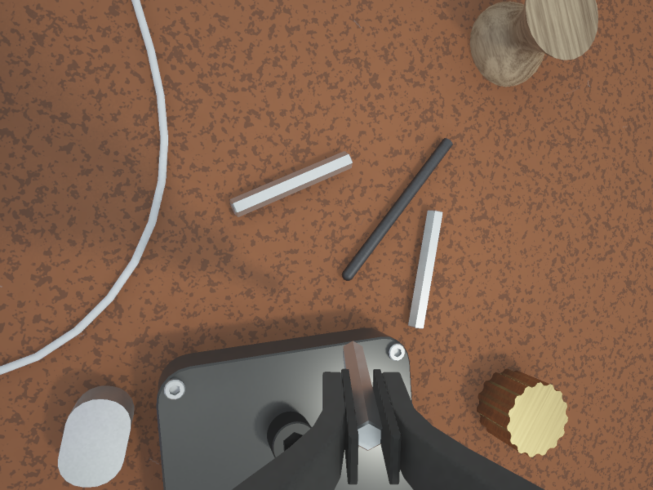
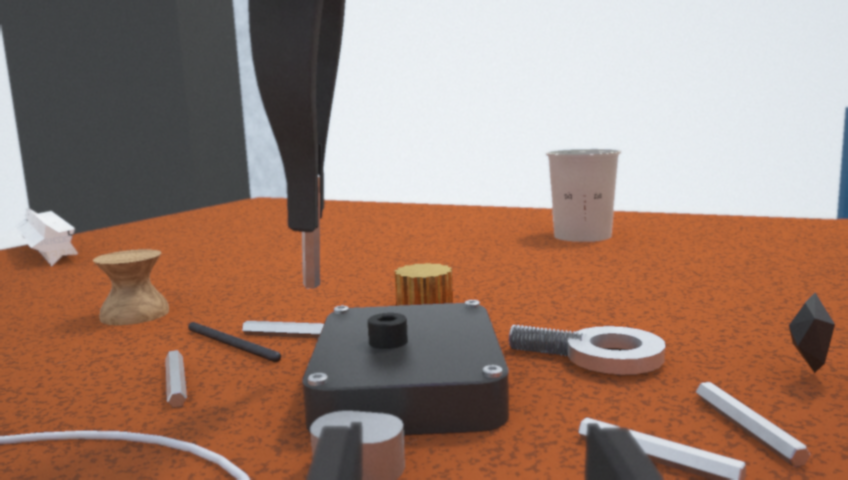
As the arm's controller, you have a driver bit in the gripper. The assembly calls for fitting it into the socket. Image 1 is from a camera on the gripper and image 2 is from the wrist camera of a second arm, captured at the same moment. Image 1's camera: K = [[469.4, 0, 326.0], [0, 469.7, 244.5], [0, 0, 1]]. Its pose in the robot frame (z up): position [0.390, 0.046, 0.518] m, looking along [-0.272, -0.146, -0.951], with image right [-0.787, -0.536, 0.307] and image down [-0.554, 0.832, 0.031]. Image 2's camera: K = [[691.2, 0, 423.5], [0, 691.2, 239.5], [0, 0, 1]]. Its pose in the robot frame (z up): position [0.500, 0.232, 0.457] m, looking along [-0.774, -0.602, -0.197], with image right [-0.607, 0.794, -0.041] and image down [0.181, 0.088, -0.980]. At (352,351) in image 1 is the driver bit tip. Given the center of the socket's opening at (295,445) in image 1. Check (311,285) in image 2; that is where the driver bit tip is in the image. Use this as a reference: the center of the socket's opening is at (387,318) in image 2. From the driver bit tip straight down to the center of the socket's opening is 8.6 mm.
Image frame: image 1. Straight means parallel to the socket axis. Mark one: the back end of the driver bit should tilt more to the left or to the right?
right

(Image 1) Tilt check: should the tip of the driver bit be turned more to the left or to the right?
left

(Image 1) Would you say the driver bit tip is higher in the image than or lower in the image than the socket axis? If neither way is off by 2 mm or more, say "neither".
Higher

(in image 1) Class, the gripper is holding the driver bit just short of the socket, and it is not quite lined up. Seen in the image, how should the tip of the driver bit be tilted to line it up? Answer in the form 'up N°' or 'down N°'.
down 7°
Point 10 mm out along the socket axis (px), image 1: (303,460)
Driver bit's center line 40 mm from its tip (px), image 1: (366,425)
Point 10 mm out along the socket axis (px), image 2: (385,290)
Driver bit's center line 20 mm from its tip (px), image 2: (310,237)
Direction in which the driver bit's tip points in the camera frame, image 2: [-0.07, 0.88, 0.48]
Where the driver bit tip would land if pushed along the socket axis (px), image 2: (313,307)
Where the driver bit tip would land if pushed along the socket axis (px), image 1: (342,344)
